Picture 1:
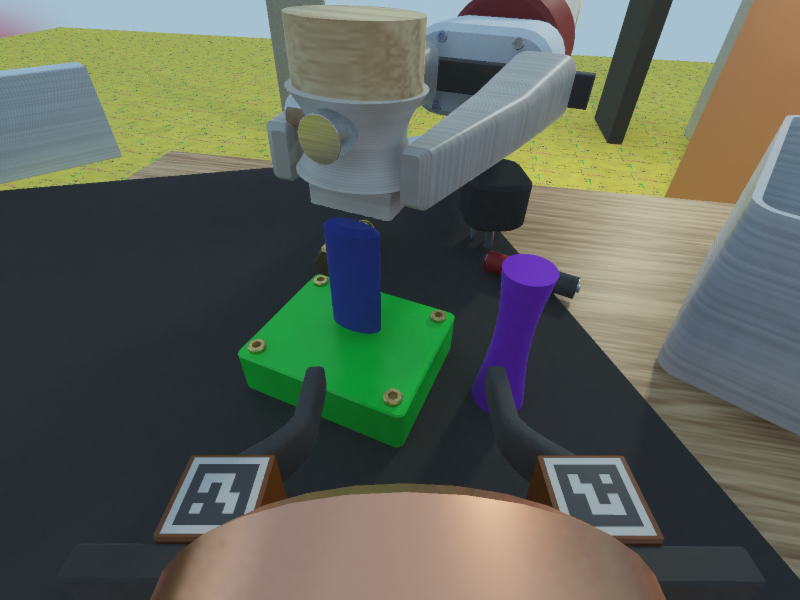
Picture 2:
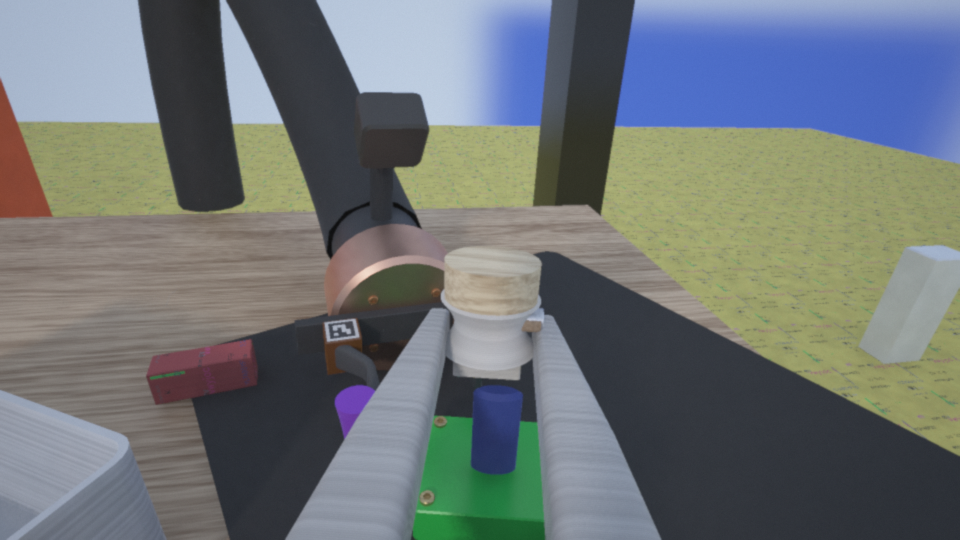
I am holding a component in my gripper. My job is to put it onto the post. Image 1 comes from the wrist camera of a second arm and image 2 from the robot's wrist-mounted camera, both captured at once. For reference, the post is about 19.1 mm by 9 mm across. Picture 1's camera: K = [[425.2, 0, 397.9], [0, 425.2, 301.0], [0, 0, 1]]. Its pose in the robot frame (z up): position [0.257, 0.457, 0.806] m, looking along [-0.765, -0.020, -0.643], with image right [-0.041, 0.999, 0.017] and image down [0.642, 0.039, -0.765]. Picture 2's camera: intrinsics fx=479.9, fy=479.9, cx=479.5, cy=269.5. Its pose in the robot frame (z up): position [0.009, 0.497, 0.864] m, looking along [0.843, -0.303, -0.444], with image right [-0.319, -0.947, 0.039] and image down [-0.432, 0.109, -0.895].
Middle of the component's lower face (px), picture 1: [361, 201]
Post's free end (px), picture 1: [350, 223]
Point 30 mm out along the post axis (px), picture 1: [344, 121]
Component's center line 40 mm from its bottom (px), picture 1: [354, 36]
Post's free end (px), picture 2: [498, 389]
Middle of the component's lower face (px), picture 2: [487, 366]
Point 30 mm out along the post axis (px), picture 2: [503, 323]
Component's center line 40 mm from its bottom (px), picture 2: [492, 272]
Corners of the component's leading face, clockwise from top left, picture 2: [456, 352], [519, 356], [519, 380], [452, 376]
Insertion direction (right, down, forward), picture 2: [-0.04, 0.90, 0.44]
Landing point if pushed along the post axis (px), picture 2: [485, 385]
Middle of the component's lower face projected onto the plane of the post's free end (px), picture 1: [362, 230]
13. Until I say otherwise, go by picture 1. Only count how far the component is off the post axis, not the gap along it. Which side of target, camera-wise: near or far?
Near.
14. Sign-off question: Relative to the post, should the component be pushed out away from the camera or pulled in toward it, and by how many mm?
Out away from the camera, 4.1 mm
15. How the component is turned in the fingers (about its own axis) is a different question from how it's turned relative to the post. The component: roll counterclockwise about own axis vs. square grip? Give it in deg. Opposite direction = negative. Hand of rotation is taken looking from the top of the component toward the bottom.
0
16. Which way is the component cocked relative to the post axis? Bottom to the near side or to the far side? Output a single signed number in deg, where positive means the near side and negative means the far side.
0
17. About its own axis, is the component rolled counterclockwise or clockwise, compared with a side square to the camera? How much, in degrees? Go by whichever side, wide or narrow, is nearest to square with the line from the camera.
Clockwise, 29°
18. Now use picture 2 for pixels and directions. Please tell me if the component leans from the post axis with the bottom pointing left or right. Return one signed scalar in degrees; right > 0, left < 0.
0
